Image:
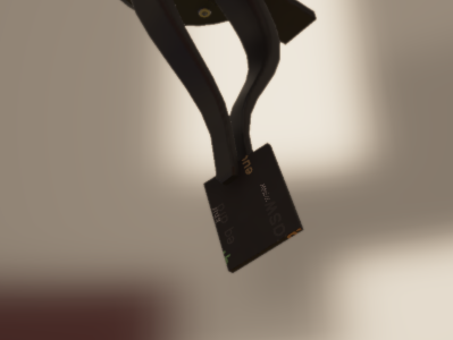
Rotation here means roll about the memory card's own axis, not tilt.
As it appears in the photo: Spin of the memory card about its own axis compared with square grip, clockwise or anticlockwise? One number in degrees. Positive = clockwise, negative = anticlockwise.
15
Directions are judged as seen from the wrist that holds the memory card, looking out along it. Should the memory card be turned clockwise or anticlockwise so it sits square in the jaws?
clockwise
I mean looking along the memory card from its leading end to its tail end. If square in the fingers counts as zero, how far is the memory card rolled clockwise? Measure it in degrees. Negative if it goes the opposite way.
15
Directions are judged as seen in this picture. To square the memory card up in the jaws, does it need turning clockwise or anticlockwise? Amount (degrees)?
anticlockwise, 15°
